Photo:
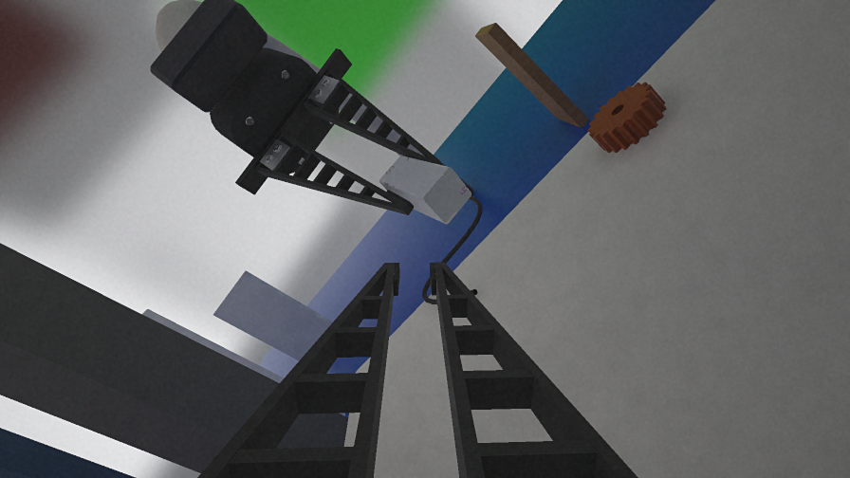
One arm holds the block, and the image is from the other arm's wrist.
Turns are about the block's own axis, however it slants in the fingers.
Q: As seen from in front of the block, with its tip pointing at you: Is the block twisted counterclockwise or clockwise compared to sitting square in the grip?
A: Clockwise
